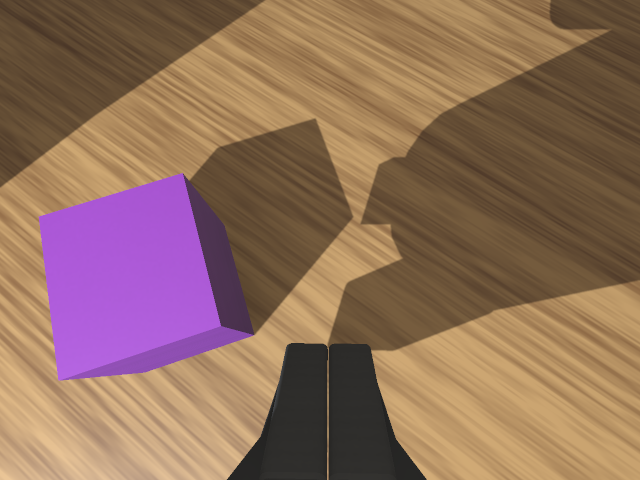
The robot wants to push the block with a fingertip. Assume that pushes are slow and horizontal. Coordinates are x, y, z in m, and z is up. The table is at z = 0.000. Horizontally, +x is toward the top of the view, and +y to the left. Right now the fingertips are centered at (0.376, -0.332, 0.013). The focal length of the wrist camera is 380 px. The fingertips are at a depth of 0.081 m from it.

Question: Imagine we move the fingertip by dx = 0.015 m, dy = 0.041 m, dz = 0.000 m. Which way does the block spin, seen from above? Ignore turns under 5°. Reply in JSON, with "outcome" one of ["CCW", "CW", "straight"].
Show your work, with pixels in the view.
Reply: The push goes from (328, 369) to (148, 301).
In the view, it goes mostly left.
The center of mass is at (161, 284). Projected to the push's height, it's at (166, 286).
The push's line passes below the center of mass.
Pushing left, below the center of mass, turns it clockwise.
Answer: {"outcome": "CW"}
